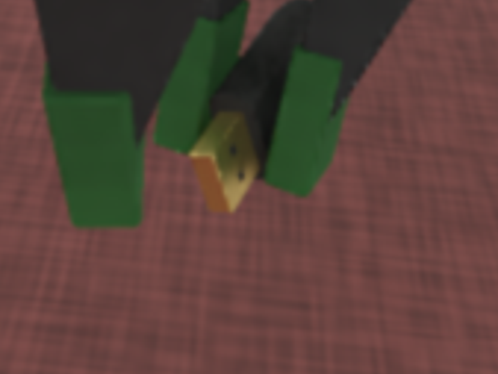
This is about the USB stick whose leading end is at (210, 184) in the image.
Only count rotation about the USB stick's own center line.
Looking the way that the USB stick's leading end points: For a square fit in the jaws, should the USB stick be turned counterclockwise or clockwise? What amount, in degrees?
counterclockwise, 21°

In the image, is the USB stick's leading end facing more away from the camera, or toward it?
toward

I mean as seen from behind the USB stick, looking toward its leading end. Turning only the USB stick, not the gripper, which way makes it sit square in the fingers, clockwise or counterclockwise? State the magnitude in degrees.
counterclockwise, 21°

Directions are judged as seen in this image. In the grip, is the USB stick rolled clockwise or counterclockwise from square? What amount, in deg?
counterclockwise, 21°
